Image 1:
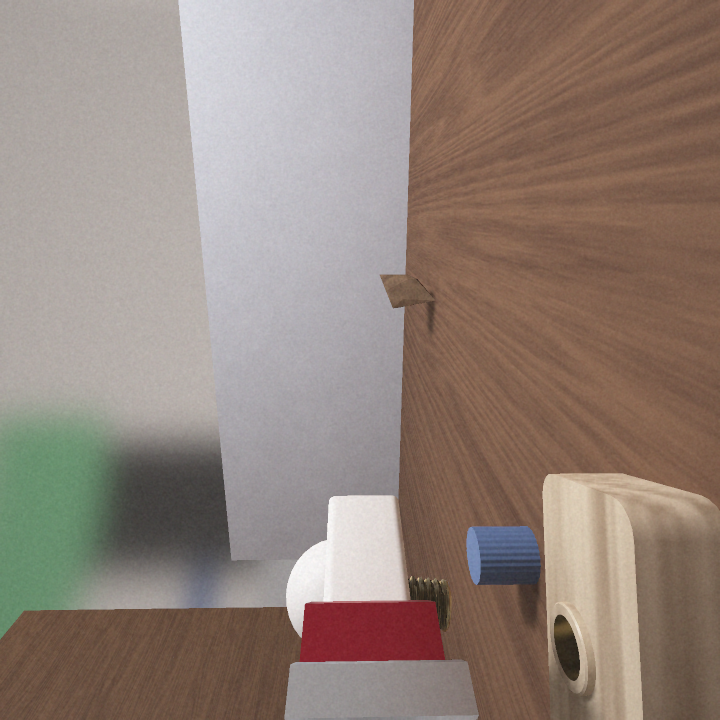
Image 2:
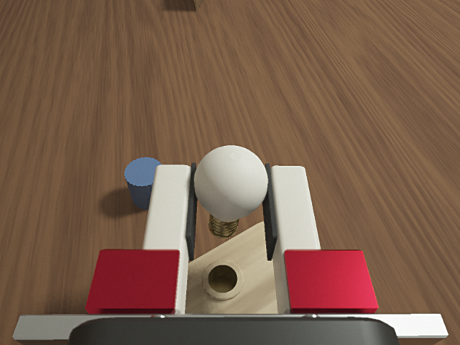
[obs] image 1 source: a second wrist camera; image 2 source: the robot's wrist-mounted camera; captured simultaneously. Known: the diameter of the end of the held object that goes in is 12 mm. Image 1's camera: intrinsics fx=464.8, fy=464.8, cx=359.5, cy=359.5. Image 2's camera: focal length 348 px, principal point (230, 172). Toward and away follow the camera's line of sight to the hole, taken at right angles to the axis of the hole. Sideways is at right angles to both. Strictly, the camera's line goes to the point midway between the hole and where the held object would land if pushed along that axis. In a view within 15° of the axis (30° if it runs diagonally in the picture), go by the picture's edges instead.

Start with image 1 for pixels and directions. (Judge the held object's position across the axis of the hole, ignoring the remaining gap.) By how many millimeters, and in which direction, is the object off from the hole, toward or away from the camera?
5.8 mm away from the camera
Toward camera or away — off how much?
5.8 mm away from the camera.
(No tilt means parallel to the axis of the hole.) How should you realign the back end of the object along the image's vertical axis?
Tilt it down
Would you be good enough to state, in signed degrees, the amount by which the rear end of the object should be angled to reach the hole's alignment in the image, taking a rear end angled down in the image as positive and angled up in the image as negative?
+6°
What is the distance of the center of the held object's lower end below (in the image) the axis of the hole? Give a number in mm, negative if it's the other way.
-8.9
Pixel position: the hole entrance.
(566, 646)
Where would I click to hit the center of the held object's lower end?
(446, 605)
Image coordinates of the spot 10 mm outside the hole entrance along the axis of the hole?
(522, 647)
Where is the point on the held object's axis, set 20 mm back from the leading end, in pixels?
(366, 596)
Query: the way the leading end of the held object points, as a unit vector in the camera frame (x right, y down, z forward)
[0.99, 0.12, 0.01]
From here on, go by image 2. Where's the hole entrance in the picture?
(222, 278)
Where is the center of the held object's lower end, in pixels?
(222, 227)
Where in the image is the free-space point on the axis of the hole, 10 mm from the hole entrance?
(222, 268)
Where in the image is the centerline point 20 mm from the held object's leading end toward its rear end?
(228, 195)
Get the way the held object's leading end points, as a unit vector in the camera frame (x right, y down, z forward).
[-0.12, 0.69, 0.71]
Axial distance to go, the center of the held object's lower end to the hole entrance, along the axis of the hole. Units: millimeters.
25.6 mm
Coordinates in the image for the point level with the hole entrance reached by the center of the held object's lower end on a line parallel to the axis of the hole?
(222, 256)
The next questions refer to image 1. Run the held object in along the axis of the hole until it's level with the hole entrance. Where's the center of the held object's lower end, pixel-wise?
(548, 604)
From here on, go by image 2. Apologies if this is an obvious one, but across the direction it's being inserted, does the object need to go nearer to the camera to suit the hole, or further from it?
nearer
